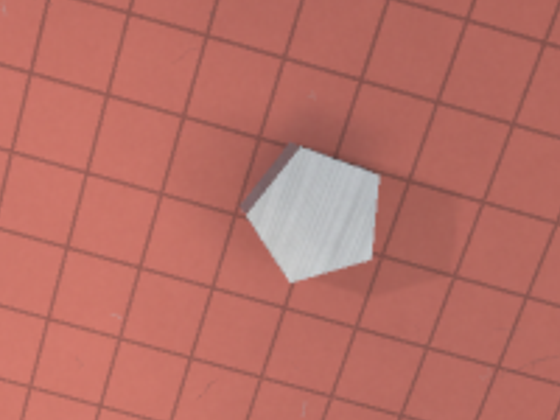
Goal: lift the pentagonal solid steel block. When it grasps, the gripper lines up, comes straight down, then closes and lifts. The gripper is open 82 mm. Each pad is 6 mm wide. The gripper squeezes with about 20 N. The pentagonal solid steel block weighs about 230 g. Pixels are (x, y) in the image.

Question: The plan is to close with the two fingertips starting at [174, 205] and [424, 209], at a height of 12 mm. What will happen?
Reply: It's held firmly, and lifts cleanly.
